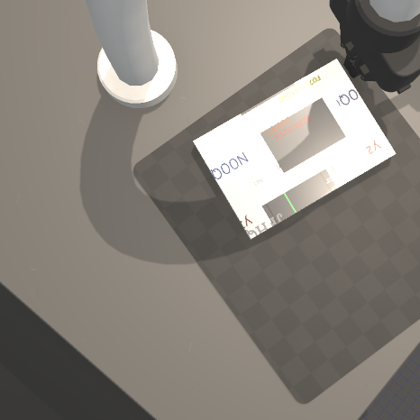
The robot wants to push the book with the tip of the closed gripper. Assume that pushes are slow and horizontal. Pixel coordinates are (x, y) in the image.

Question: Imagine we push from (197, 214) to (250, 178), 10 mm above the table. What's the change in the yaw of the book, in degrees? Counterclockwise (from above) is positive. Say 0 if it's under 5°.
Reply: 0

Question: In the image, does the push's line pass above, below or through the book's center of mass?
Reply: Through it

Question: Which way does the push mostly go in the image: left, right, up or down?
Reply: right
